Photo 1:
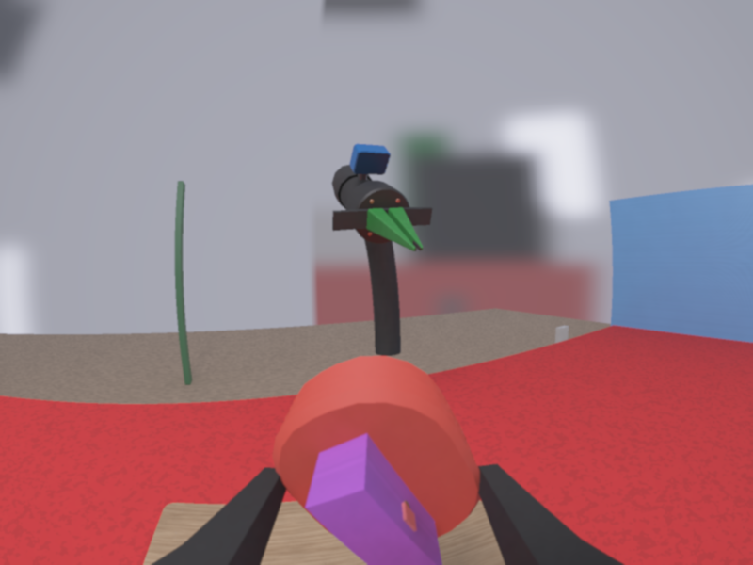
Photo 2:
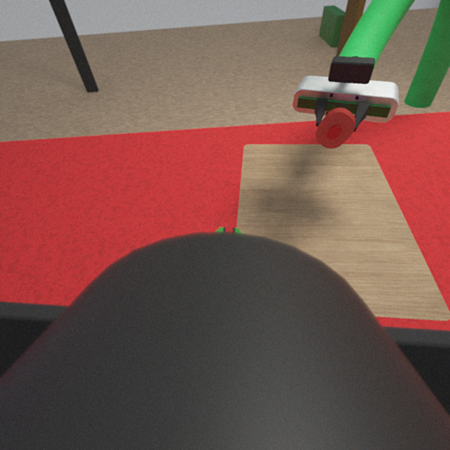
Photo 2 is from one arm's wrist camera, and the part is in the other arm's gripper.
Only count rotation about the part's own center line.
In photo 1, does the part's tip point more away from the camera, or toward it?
away
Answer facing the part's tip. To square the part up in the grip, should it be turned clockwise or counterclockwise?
counterclockwise
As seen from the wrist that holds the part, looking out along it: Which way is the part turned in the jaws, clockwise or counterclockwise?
counterclockwise
